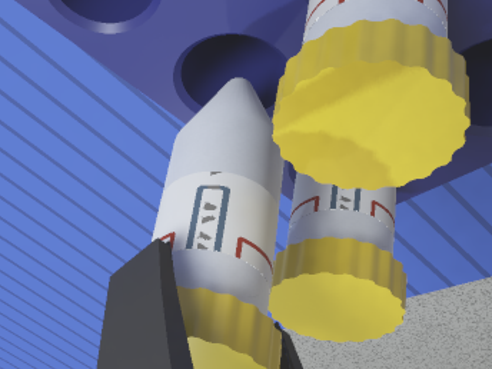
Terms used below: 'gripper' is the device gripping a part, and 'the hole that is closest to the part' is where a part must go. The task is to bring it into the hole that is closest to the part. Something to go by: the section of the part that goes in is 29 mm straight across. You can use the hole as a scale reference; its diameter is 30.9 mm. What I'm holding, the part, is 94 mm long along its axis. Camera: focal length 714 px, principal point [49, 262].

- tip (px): [238, 87]
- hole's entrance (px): [232, 82]
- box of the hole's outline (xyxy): [179, 39, 287, 120]
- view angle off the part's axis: 41°
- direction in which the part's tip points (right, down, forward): [0.26, -0.80, 0.54]
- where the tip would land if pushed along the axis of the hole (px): [241, 77]
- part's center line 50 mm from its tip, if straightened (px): [209, 224]
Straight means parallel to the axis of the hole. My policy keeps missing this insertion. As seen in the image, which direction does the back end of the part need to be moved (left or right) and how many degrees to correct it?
Left, 2 degrees
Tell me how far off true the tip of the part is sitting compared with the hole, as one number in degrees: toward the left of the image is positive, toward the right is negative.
2°
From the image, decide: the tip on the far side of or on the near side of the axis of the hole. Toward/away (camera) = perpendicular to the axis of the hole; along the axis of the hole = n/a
near side
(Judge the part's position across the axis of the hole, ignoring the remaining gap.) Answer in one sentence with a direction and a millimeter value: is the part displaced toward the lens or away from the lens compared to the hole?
It is displaced 2 mm toward the lens.
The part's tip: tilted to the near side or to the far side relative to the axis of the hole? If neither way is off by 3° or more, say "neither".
neither
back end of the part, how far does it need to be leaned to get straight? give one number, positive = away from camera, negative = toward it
+2°
